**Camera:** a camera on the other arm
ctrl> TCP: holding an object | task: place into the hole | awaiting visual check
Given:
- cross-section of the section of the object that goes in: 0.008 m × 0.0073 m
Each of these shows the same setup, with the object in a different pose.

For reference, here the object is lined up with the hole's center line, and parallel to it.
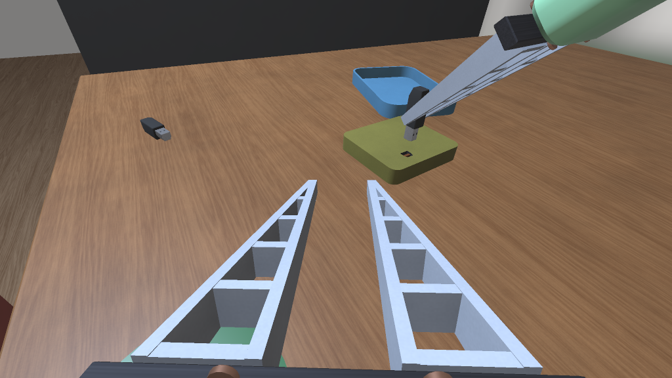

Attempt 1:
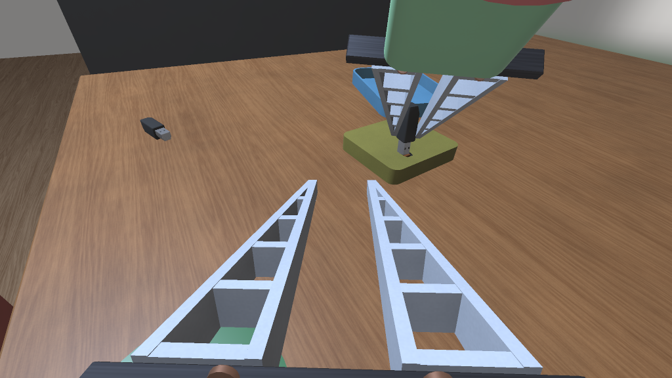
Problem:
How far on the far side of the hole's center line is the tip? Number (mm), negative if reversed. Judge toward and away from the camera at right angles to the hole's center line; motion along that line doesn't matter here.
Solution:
-2
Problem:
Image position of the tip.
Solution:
[403, 152]

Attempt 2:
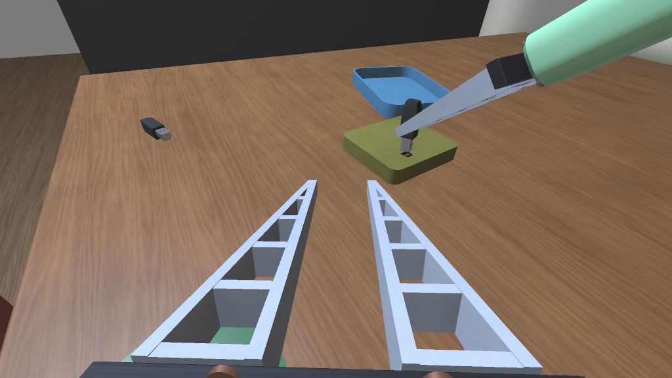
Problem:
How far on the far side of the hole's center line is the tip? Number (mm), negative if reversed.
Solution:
-2
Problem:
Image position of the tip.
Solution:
[406, 150]

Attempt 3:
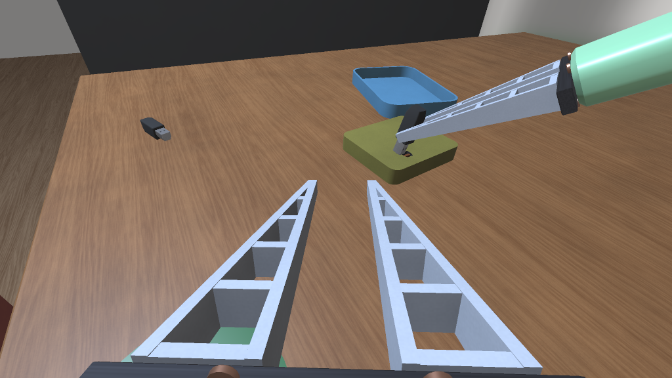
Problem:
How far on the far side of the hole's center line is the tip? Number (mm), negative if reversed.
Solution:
-3
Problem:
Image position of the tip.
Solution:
[399, 151]
